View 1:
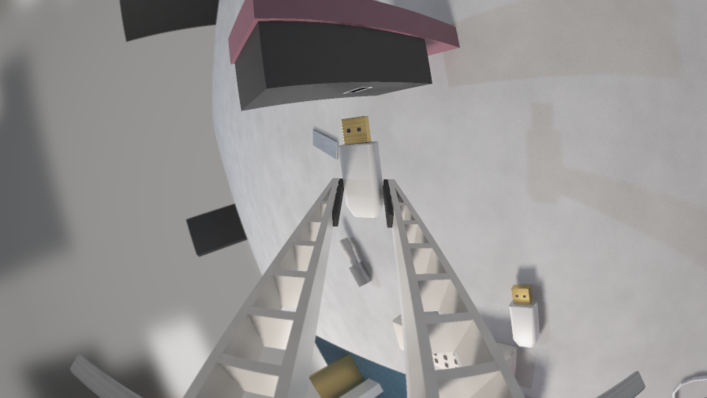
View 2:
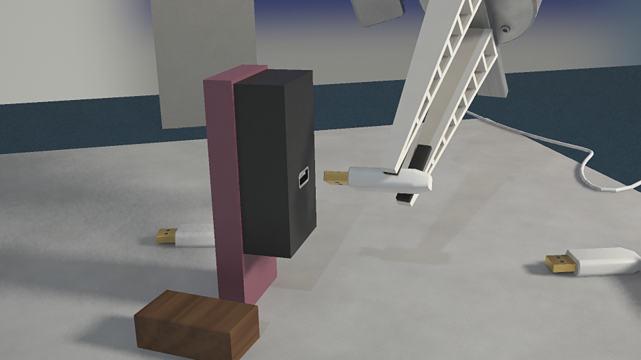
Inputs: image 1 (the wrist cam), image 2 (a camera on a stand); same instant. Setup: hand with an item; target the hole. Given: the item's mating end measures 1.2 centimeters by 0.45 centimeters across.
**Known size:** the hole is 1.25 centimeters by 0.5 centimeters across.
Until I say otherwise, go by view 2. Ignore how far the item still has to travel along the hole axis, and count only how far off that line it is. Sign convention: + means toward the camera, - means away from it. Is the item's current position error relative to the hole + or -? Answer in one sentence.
The error is +.
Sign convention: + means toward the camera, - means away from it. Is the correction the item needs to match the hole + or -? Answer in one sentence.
The correction is -.
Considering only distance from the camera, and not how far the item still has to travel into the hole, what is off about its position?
It is too close to the camera
